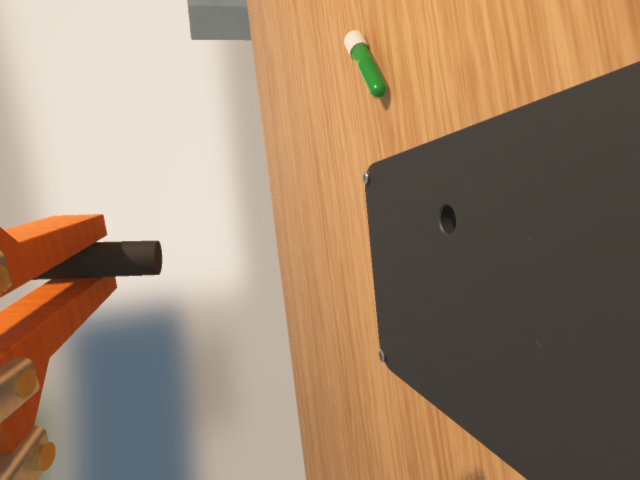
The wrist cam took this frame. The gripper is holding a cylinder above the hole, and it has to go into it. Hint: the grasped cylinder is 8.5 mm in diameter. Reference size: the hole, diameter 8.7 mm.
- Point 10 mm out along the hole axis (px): x=417, y=223
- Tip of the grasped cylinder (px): x=158, y=257

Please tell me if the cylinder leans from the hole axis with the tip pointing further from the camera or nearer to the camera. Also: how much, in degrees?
6 deg nearer
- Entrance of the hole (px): x=446, y=219
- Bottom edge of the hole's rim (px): x=448, y=234
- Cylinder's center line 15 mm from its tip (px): x=92, y=259
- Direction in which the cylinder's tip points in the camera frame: [0.99, -0.03, 0.15]

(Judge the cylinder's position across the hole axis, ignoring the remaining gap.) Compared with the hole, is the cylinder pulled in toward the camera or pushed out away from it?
Pulled in
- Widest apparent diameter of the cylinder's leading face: 35 px
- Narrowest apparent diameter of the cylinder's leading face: 8 px

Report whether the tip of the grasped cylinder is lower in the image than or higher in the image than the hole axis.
Lower

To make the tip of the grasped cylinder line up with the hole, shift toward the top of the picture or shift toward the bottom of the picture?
Up

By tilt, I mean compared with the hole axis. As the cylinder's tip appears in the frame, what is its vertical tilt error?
Tip tilted down

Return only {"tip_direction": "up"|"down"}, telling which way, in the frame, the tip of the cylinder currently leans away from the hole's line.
{"tip_direction": "down"}
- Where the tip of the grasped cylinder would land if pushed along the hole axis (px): x=456, y=223
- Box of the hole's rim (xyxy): [439, 205, 455, 234]
